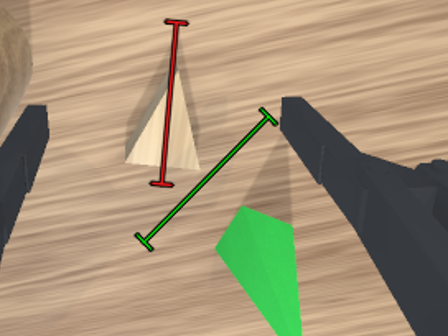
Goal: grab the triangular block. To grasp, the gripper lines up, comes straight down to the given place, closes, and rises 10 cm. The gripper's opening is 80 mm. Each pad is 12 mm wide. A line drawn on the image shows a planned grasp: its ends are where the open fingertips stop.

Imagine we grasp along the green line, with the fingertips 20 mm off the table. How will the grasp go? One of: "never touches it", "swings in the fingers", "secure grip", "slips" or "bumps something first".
never touches it
